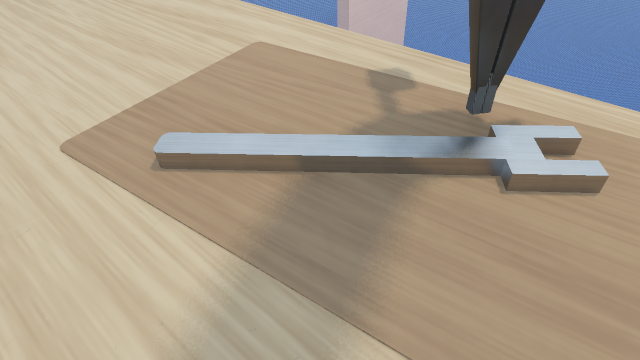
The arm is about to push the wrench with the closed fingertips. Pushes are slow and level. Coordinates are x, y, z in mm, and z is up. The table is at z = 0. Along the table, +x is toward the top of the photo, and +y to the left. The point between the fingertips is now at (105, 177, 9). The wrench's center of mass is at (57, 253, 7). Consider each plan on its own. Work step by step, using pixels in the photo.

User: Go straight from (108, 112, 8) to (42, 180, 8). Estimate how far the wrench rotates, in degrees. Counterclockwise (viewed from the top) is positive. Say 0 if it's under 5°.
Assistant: Center of mass: (383, 154)
Path: (564, 106) to (503, 164)
Looking along the push, its line passes 62 mm left of the center of mass.
Pushing on the left turns it clockwise.
Answer: -15

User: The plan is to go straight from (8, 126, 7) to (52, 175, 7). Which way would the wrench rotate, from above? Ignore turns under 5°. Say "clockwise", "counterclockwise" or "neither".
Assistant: Center of mass: (383, 154)
Path: (620, 199) to (504, 154)
Looking along the push, its line passes 49 mm right of the center of mass.
Pushing on the right turns it counterclockwise.
Answer: counterclockwise

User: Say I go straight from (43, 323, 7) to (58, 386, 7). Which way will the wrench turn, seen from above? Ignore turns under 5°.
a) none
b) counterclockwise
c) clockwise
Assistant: Center of mass: (383, 154)
Path: (277, 171) to (186, 159)
Looking along the push, its line passes 31 mm left of the center of mass.
The fingertip meets that side 81° from head-on, so it slides along it, and the force ends up near the center of mass.
Answer: a
